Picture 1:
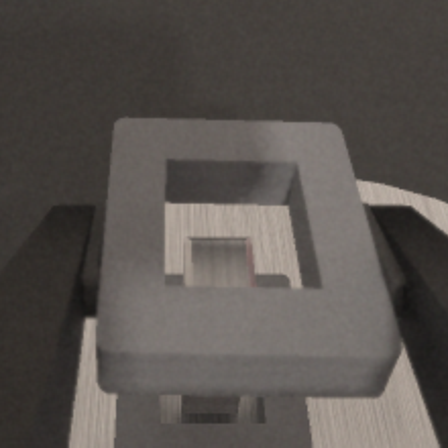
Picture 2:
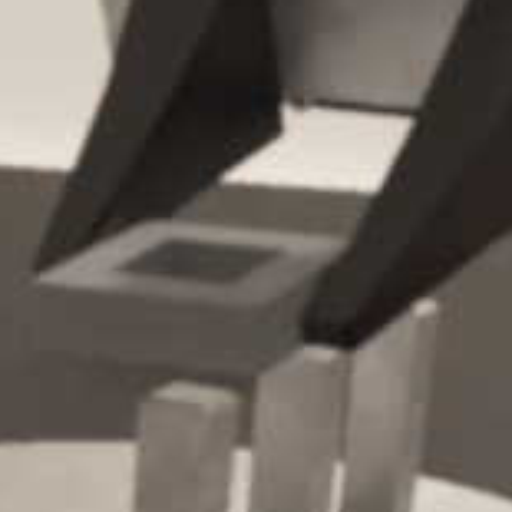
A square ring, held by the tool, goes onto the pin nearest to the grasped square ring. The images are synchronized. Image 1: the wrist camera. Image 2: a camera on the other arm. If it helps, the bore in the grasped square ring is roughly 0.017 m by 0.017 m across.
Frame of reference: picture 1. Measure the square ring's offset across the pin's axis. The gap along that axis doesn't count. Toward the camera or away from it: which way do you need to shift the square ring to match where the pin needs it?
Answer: Away
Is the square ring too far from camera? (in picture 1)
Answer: No
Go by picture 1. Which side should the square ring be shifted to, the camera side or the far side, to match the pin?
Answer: The far side, 3 mm.
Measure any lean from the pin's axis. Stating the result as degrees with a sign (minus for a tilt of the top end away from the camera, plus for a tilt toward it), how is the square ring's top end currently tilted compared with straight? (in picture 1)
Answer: -7°
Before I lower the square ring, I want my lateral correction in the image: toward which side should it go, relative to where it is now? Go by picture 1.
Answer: The left.
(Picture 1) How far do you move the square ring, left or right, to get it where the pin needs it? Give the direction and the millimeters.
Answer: 1 mm left
